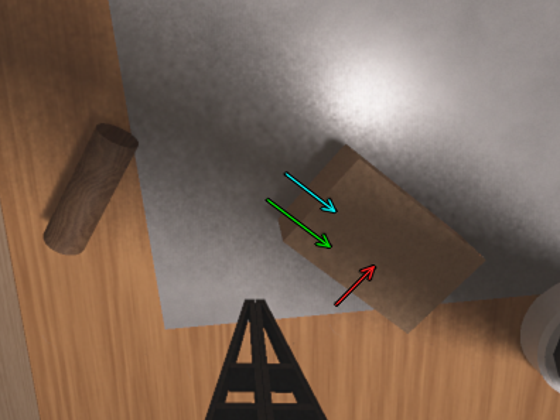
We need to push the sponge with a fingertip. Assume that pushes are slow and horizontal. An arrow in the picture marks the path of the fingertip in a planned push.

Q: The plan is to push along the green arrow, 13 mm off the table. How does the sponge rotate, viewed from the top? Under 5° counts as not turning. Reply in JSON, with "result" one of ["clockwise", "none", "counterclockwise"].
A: {"result": "counterclockwise"}
